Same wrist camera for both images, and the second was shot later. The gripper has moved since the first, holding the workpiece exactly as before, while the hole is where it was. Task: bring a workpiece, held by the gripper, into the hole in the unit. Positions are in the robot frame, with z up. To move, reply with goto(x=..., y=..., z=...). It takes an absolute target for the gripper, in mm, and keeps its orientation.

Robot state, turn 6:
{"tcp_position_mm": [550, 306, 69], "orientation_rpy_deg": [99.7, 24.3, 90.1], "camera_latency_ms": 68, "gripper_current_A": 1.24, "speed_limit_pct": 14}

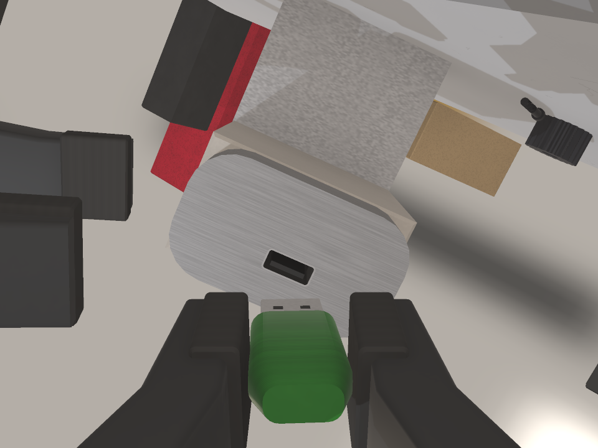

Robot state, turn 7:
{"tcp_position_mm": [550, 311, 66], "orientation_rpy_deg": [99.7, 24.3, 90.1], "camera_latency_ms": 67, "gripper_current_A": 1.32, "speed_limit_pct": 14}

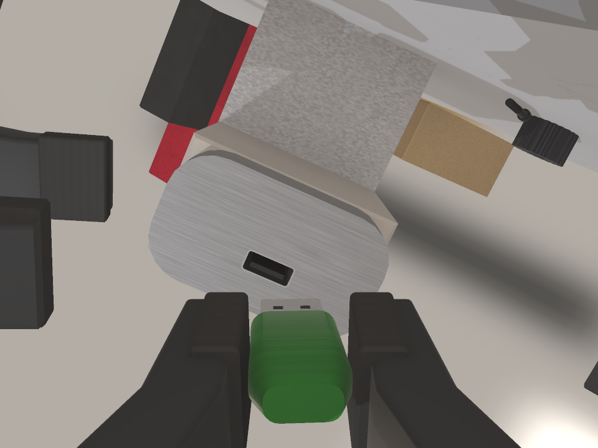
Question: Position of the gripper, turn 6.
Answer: [550, 306, 69]
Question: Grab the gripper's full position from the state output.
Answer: [550, 311, 66]
